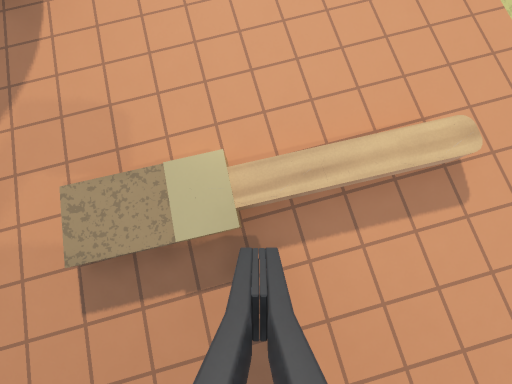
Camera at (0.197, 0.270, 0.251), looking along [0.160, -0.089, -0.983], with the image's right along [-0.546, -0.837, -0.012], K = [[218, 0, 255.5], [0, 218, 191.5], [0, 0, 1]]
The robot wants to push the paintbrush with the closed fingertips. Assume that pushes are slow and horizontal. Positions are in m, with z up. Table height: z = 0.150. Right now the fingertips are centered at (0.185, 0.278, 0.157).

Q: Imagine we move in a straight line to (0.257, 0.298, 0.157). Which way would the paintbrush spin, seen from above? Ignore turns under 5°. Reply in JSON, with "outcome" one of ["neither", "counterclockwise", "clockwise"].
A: {"outcome": "clockwise"}

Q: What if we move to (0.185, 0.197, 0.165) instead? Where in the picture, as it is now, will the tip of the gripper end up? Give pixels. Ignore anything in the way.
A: (423, 159)

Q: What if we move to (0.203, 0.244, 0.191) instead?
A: (323, 164)
